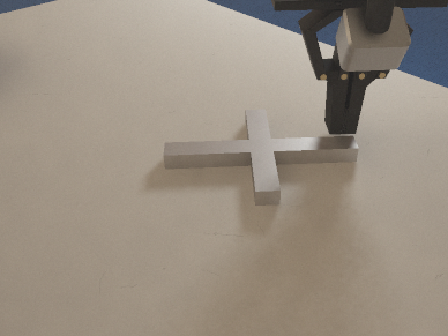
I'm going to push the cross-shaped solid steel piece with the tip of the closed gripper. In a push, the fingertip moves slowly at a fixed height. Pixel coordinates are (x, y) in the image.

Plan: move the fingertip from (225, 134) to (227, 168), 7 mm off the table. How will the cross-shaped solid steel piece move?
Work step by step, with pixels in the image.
In the image, it goes mostly down.
The center of mass is at (260, 152).
The push's line passes left of the center of mass.
Pushing down, left of the center of mass, turns it counterclockwise.
Answer: It slides, and turns counterclockwise by about 25° (seen from above).
